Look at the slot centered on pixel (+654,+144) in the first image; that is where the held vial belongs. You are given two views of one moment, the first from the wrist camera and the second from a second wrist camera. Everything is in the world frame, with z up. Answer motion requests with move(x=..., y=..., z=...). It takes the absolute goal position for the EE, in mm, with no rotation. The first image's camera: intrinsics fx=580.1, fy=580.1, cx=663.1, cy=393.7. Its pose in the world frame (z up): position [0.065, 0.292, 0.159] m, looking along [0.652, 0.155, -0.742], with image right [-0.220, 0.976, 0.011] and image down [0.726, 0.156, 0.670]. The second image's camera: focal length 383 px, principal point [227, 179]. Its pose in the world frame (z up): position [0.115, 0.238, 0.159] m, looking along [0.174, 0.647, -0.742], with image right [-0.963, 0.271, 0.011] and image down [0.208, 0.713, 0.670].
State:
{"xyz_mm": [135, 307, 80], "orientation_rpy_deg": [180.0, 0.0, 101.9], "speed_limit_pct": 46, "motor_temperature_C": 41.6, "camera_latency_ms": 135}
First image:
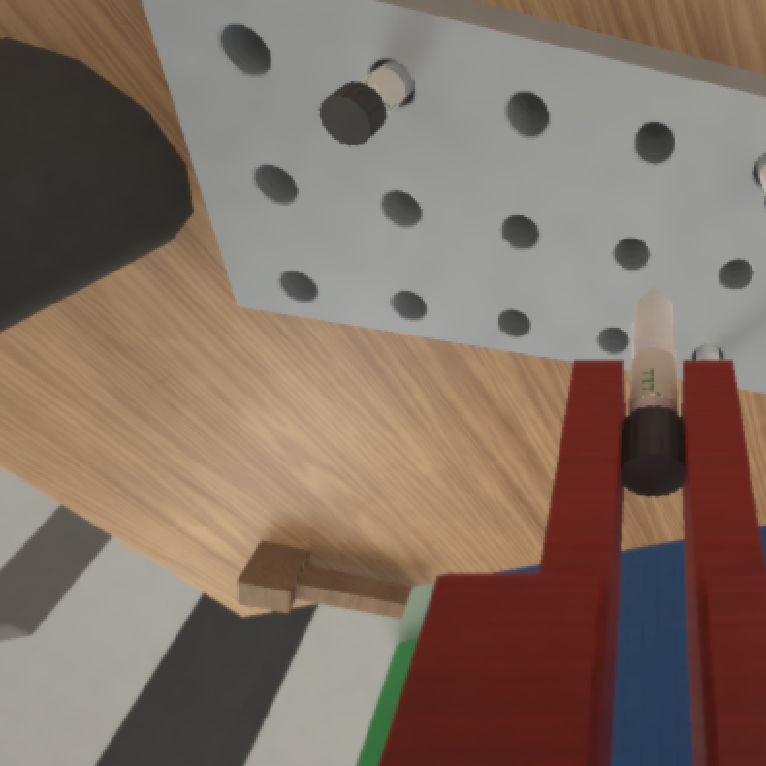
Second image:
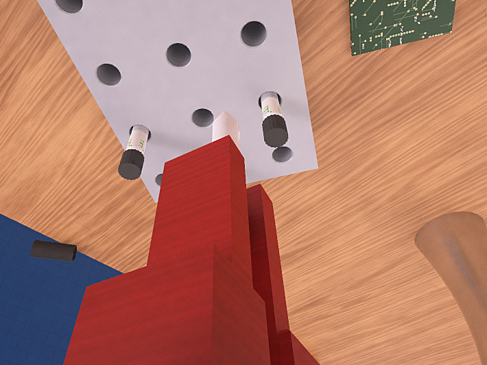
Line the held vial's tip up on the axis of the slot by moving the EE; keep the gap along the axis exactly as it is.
move(x=121, y=304, z=80)
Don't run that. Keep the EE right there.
move(x=135, y=307, z=80)
